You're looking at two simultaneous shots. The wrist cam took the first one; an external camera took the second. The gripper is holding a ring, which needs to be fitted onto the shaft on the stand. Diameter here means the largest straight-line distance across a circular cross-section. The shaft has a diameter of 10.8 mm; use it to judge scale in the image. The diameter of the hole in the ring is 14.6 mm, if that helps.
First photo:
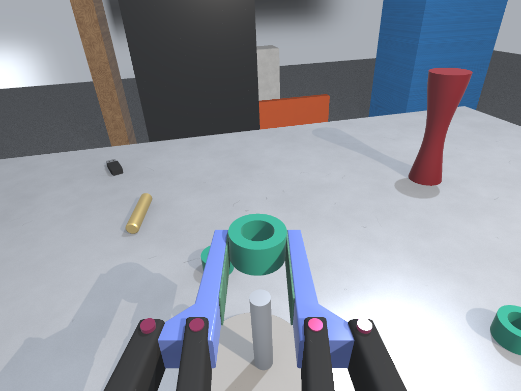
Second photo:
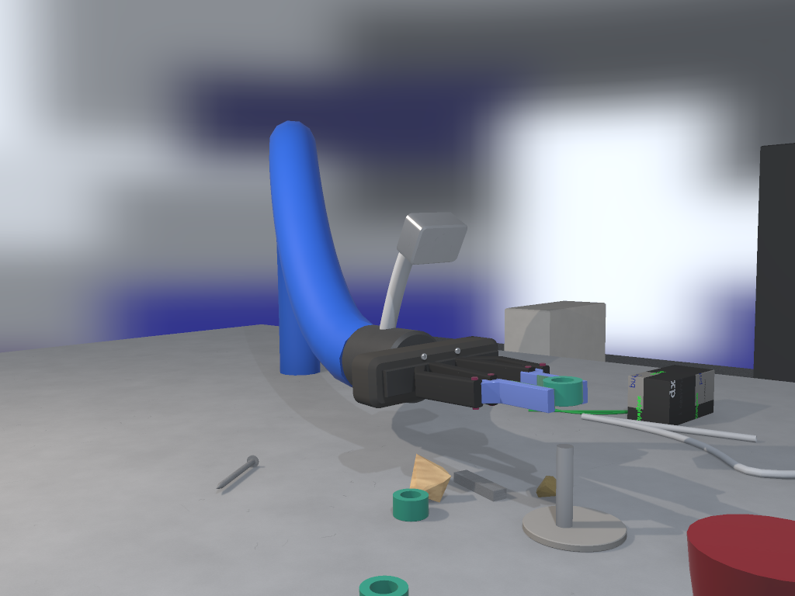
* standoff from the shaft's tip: 28.6 mm
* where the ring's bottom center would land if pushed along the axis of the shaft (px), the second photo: [562, 445]
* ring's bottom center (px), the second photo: [563, 402]
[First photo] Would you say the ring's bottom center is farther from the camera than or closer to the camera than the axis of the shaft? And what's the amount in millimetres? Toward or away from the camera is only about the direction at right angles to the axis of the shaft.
closer, 1.8 mm
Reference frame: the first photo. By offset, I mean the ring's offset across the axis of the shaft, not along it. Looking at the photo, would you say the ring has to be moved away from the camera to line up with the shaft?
Yes
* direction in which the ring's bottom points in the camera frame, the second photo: [0.05, 1.00, 0.08]
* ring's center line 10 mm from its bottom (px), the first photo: [257, 238]
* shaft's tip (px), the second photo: [565, 446]
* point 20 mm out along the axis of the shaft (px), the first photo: [258, 267]
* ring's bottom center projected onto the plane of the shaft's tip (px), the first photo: [260, 300]
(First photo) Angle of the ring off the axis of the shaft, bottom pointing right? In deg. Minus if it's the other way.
-2
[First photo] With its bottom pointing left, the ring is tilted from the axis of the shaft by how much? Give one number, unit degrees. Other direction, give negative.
2
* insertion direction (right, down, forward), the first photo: [0.04, 0.86, 0.51]
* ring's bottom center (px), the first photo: [257, 255]
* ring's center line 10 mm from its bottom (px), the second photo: [562, 386]
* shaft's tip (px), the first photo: [260, 297]
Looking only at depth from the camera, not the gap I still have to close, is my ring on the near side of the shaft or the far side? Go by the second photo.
It's on the far side.
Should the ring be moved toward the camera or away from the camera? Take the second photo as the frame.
toward the camera
